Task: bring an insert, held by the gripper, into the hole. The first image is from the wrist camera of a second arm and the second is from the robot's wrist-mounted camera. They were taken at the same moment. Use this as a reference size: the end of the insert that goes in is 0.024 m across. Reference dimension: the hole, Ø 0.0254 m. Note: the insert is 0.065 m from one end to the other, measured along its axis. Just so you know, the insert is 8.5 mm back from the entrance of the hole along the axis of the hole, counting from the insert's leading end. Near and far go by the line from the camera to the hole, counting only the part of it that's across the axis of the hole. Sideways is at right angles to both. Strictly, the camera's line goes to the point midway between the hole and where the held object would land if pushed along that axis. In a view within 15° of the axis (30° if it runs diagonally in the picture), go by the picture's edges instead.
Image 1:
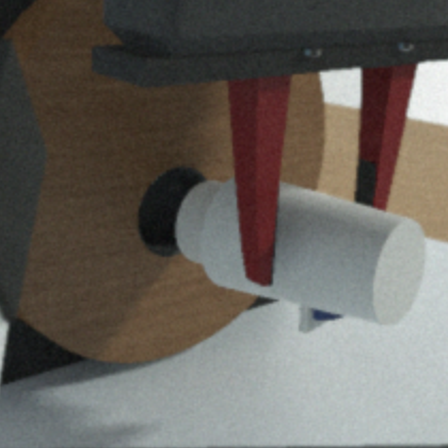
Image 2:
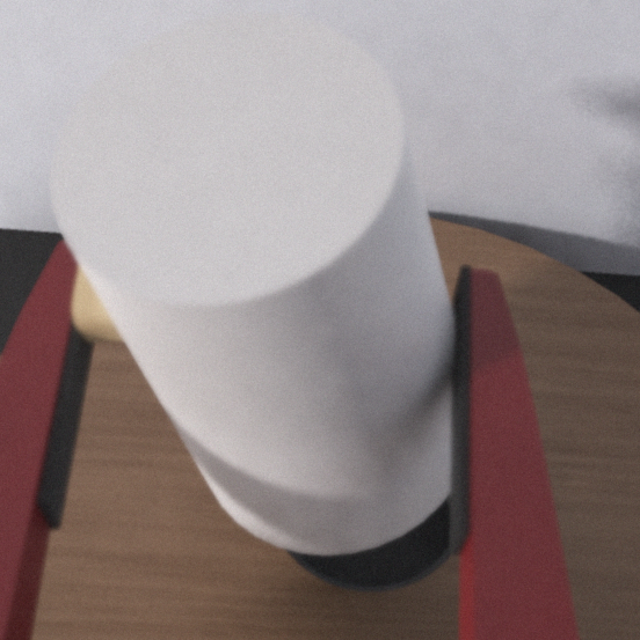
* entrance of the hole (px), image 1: (176, 211)
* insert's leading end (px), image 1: (202, 220)
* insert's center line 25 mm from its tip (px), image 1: (272, 238)
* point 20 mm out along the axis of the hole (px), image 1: (220, 230)
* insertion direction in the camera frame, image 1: [-0.69, -0.20, 0.69]
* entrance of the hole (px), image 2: (369, 491)
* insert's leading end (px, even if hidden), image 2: (351, 460)
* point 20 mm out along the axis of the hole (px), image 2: (381, 429)
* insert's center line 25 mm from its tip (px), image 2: (316, 374)
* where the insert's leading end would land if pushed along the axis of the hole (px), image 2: (348, 484)
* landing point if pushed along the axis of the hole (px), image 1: (184, 212)
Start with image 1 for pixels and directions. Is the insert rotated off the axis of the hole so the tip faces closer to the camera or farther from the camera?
closer
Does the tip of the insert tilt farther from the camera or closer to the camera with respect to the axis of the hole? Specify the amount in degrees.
10 degrees closer
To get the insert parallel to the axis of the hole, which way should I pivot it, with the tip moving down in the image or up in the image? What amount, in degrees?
7 degrees up
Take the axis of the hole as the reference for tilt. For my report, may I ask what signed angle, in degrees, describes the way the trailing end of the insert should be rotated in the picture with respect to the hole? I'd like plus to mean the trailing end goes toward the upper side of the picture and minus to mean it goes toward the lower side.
-7°
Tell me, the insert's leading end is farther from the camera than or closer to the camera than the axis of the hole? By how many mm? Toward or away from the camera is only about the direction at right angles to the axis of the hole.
2.9 mm farther
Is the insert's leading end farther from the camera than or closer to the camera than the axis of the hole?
farther
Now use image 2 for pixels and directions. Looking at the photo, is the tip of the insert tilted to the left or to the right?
To the right.
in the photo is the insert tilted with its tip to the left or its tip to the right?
right
